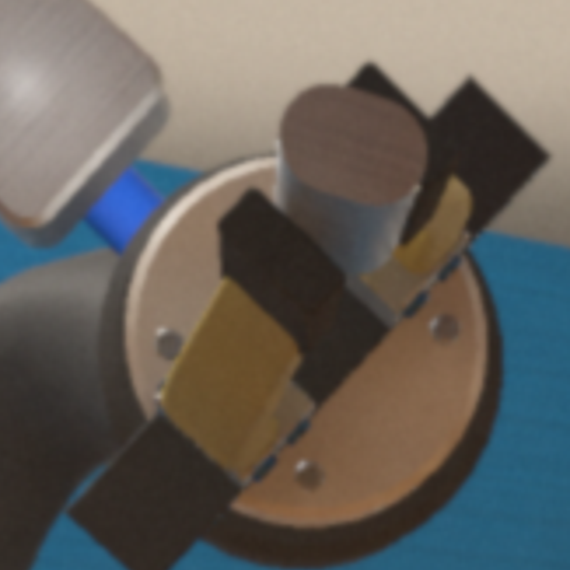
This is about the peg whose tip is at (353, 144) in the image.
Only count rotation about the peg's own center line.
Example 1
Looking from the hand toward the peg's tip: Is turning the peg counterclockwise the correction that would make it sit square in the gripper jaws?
Yes

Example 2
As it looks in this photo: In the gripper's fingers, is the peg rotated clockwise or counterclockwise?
Counterclockwise

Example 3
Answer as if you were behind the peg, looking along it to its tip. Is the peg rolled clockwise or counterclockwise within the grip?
Clockwise

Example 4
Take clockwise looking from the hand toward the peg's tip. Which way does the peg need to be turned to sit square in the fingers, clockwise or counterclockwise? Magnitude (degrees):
27 degrees counterclockwise
